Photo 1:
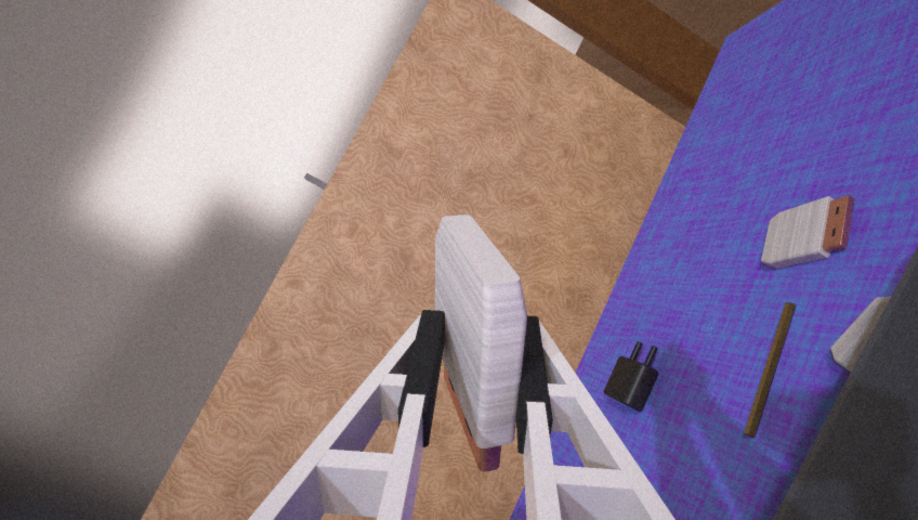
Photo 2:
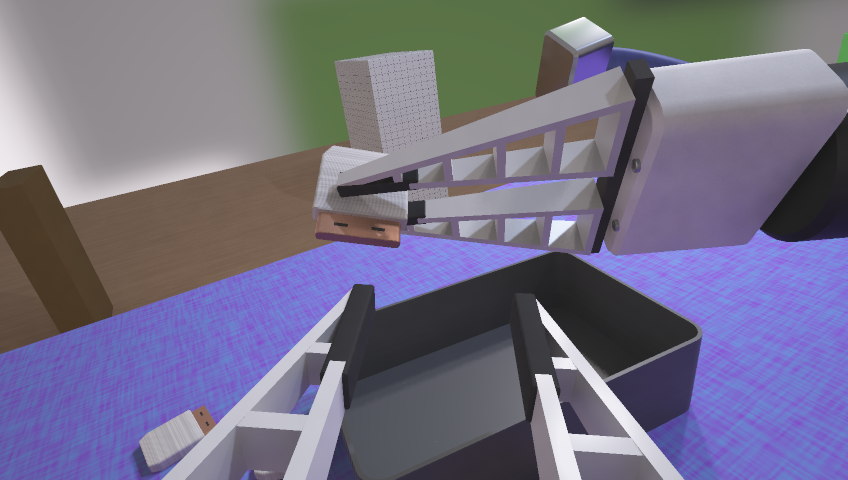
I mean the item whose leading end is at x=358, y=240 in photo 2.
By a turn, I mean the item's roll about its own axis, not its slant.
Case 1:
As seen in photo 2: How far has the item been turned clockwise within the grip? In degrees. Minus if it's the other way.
+20.0
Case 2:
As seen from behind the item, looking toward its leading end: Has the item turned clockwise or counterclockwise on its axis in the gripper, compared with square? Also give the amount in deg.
20.0 deg counterclockwise
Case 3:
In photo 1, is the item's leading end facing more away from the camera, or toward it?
away
